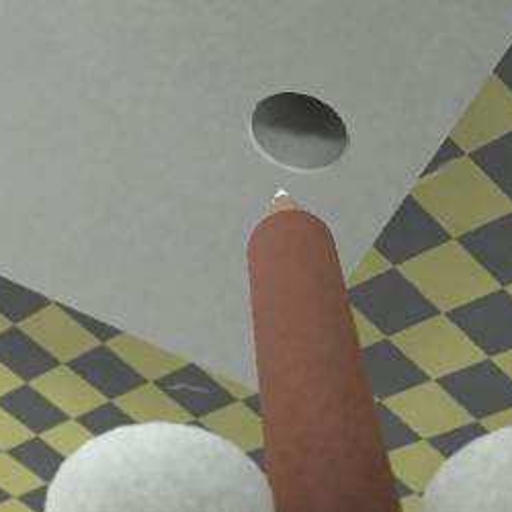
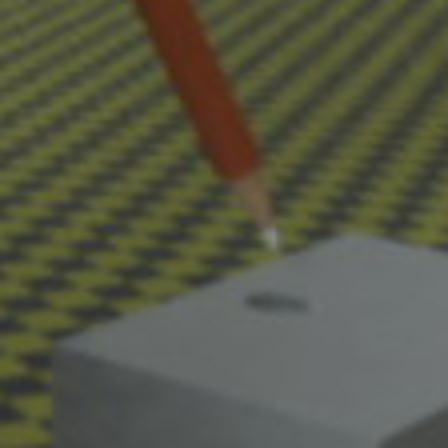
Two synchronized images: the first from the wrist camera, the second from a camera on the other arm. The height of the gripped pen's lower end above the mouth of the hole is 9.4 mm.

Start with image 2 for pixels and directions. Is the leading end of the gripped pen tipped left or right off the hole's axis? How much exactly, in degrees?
right, 21°

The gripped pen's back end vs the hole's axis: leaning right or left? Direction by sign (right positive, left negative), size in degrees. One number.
-21

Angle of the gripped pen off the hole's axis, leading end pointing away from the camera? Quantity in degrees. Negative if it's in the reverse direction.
+26
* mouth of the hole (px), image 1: (297, 134)
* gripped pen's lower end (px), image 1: (281, 193)
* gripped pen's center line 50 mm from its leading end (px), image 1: (313, 382)
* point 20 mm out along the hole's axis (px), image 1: (248, 268)
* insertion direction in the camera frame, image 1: [0.28, -0.80, 0.53]
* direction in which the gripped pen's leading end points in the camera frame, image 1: [0.00, -0.46, 0.89]
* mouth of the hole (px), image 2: (278, 302)
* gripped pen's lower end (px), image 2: (277, 248)
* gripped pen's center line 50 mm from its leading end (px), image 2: (169, 16)
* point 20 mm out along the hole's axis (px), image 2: (284, 186)
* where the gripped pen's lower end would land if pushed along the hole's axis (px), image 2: (274, 302)
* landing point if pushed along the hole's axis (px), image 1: (303, 132)

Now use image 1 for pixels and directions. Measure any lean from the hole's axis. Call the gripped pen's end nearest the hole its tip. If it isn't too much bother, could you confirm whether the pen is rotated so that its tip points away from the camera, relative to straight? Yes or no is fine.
Yes
